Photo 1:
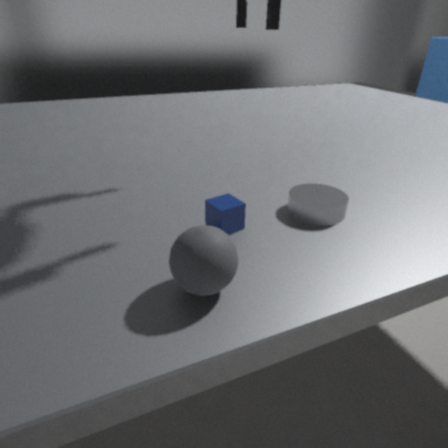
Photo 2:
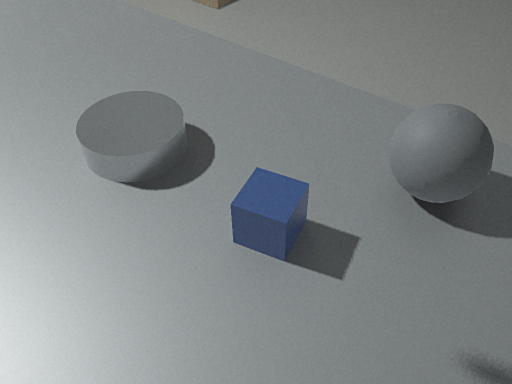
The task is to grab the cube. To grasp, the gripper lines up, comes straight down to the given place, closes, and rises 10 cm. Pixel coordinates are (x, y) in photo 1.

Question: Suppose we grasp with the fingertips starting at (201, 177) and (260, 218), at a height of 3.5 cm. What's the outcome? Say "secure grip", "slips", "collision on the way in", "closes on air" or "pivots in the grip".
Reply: closes on air
